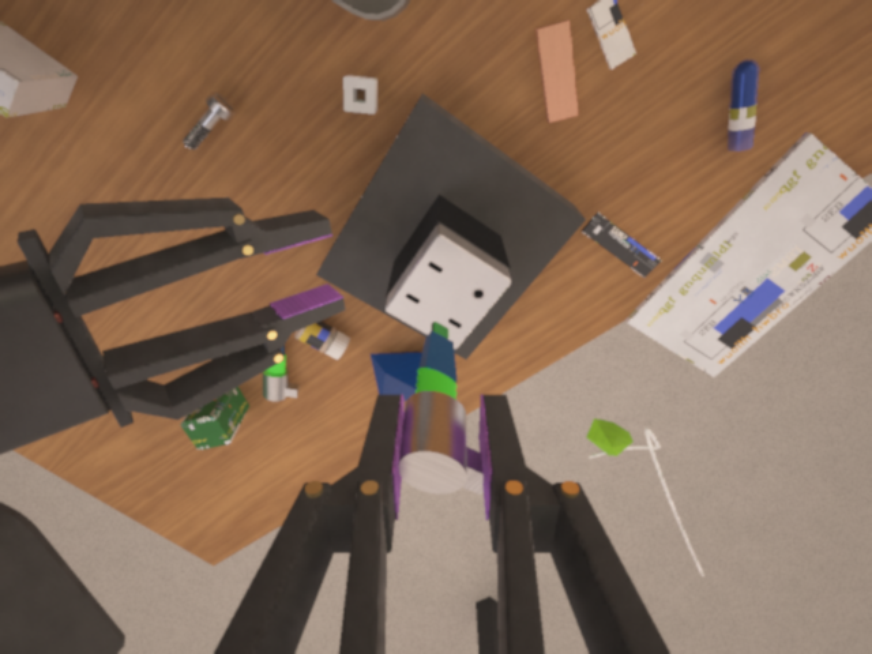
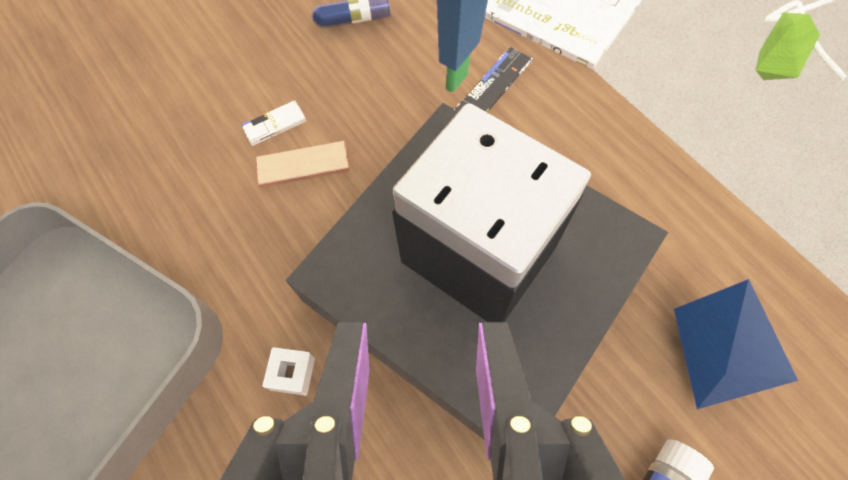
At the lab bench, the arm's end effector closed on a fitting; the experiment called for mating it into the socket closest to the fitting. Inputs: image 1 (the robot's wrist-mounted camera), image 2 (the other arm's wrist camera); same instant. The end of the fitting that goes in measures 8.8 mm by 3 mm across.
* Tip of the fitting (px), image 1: [440, 326]
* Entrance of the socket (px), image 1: [435, 267]
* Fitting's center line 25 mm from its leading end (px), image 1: [438, 358]
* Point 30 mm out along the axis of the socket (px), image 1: [434, 291]
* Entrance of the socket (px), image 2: [442, 195]
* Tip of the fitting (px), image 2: [456, 81]
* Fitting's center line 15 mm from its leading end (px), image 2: [460, 41]
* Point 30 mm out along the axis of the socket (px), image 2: [443, 150]
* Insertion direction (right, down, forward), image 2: [0.03, 0.40, 0.92]
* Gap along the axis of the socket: 59.4 mm
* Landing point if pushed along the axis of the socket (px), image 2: [452, 188]
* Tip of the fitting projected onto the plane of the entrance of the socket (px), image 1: [440, 273]
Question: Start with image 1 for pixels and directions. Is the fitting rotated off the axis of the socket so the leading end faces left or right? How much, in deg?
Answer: Right, 1.1°
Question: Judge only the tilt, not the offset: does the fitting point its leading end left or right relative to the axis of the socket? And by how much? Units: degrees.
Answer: Right, 1.1°
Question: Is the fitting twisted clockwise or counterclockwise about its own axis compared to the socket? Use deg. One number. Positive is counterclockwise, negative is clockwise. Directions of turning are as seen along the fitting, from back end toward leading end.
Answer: +2.2
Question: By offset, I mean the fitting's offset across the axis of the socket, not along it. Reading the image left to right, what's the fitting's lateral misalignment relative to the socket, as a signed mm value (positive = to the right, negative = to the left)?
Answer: +3.1 mm
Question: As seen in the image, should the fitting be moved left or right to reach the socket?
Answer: Left
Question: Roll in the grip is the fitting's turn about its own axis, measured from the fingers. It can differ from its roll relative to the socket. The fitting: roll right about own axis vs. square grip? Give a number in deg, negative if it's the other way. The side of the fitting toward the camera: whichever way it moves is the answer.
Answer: +31.7
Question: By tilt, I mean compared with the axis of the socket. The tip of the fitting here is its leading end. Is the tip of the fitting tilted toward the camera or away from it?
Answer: toward
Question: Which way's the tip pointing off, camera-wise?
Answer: Toward the camera.
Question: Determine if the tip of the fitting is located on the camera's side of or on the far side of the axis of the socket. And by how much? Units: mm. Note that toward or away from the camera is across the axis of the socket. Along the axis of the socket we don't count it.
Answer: Far side, 3.5 mm
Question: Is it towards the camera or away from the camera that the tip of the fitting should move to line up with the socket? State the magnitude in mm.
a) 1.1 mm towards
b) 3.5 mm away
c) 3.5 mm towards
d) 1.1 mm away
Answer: c
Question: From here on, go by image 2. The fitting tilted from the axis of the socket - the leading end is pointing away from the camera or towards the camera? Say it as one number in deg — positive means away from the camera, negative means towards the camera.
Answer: +1.2
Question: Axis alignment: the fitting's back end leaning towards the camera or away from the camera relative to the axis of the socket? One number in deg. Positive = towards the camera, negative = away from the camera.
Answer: +1.2
